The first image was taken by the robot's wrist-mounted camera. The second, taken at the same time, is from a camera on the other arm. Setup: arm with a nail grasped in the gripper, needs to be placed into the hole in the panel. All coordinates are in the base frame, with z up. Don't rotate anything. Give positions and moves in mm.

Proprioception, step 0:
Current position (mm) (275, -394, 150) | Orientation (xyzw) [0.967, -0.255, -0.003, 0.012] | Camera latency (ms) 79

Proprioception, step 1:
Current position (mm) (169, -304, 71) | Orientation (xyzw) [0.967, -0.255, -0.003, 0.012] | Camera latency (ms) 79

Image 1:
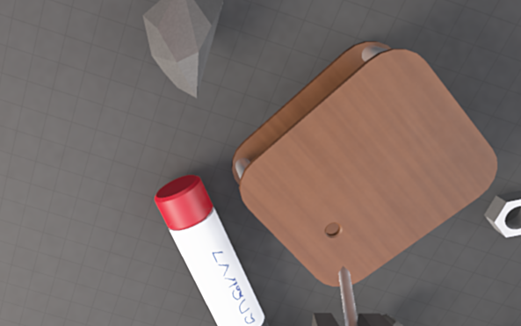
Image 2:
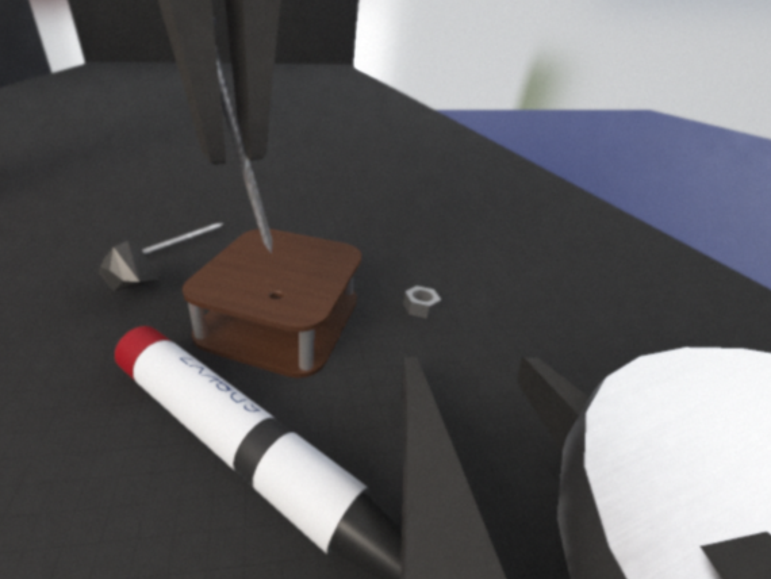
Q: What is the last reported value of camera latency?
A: 79 ms
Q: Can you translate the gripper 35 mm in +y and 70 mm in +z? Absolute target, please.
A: (169, -269, 141)
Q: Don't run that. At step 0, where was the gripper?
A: (275, -394, 150)
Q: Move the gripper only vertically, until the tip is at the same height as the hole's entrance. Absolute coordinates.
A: (169, -304, 53)
